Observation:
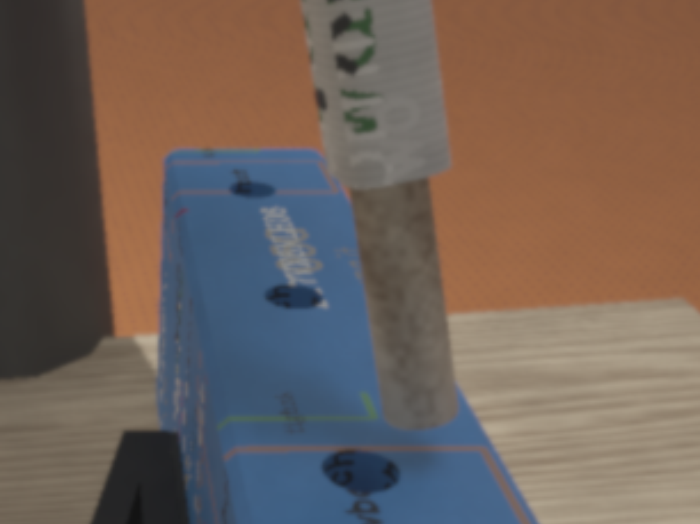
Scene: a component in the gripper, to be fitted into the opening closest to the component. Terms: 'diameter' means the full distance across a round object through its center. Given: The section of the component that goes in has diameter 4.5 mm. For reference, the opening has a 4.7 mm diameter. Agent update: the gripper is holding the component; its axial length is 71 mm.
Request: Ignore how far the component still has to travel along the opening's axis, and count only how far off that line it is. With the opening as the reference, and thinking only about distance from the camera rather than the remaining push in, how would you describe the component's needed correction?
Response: Closer to the camera
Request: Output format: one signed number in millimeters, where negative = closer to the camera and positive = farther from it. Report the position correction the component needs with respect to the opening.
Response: -2.4
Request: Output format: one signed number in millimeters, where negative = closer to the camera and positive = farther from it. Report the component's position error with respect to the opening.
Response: 2.4
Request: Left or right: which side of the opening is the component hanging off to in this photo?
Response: right
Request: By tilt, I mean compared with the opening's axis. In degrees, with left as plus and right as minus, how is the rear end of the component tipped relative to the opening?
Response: +14°
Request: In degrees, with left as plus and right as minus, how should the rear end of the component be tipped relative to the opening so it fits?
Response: -14°
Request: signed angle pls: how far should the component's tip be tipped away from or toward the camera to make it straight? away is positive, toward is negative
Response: +5°
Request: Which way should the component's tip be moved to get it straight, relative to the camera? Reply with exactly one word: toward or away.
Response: away
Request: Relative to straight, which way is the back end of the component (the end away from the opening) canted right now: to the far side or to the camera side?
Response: Far side
